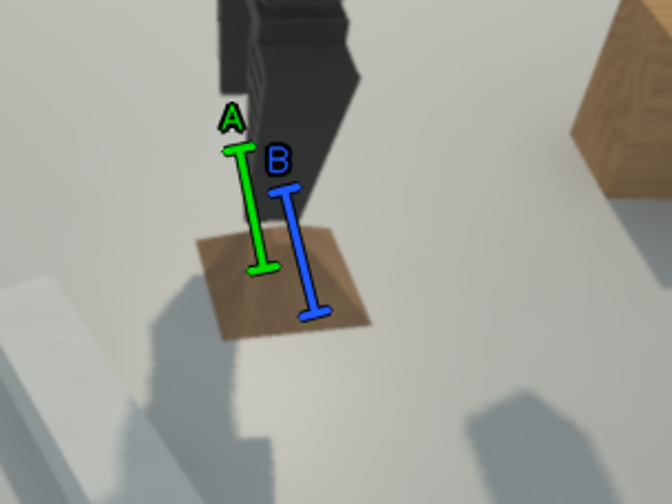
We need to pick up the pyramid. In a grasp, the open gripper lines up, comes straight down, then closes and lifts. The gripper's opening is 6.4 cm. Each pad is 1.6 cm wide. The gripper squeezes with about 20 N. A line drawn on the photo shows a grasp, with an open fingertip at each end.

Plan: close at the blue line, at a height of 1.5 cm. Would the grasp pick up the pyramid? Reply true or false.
false
